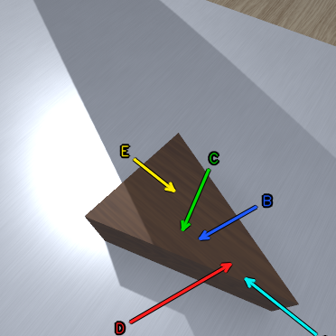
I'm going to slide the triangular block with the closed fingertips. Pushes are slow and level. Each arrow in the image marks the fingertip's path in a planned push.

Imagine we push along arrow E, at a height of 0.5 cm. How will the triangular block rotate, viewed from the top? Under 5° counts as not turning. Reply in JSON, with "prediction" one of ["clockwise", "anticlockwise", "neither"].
{"prediction": "clockwise"}

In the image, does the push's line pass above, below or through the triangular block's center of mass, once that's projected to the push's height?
Above it

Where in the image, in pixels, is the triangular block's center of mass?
(181, 223)

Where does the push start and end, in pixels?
From (134, 159) to (173, 190)
